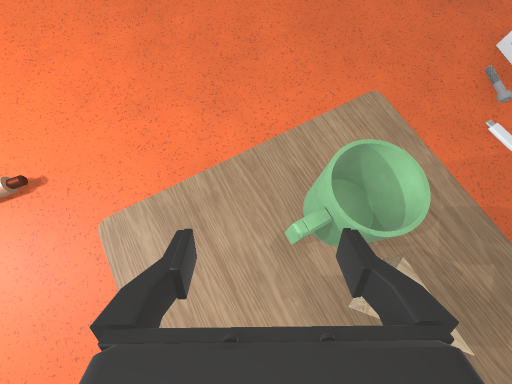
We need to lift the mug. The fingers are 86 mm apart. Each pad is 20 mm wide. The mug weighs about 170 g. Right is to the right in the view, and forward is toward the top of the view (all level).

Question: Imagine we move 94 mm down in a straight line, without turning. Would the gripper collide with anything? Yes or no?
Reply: Yes
